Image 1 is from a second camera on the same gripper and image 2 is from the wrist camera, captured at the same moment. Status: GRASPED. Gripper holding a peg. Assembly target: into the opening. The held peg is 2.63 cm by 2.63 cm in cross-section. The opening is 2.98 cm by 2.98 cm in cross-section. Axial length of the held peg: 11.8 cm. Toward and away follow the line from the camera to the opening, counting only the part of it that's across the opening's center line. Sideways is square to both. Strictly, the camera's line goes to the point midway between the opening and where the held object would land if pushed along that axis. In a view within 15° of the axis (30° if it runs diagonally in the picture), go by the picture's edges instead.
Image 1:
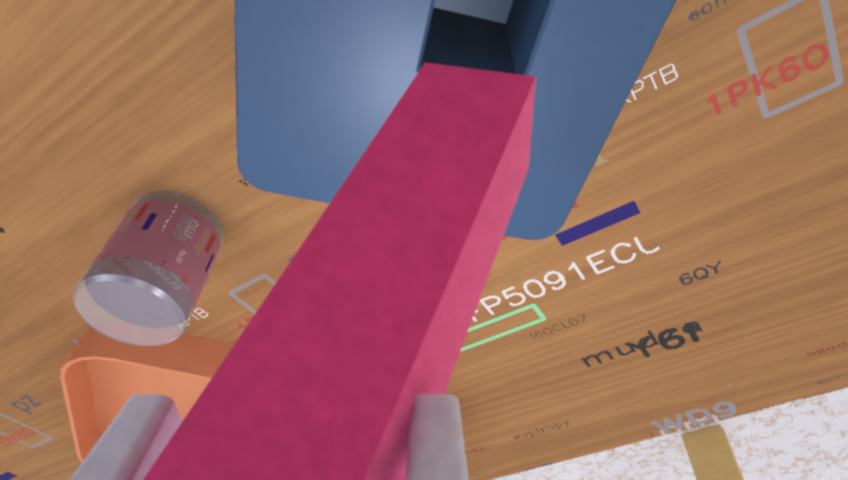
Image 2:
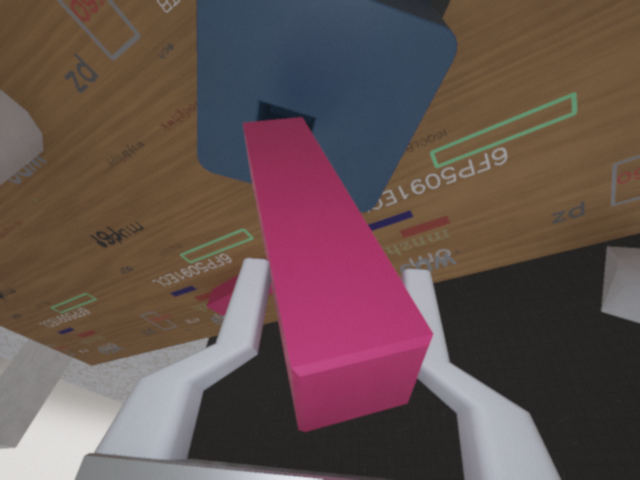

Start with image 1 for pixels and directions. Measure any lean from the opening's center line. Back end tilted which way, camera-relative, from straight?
Away from the camera.

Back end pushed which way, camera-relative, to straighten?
Toward the camera.

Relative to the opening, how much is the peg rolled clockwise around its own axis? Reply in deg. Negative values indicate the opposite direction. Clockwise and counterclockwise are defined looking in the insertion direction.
-15

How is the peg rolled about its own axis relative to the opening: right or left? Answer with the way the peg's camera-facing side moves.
left

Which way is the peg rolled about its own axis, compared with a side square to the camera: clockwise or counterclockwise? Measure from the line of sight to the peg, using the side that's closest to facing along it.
counterclockwise

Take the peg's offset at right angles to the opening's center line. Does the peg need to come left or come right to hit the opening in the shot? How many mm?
Right, 3 mm

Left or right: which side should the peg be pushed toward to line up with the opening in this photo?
right

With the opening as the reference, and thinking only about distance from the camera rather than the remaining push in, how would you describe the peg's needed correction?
Closer to the camera

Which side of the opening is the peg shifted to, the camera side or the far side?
The far side, 9 mm.

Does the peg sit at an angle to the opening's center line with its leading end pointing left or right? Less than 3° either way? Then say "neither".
right
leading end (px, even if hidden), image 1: (480, 114)
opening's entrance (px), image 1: (484, 30)
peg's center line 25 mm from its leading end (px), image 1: (447, 180)
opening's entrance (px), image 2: (282, 135)
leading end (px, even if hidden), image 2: (275, 147)
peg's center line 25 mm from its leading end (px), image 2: (284, 172)
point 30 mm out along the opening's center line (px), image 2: (272, 166)
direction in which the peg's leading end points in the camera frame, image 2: [-0.25, -0.62, 0.74]
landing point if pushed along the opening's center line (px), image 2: (285, 119)
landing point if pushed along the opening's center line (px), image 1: (476, 64)
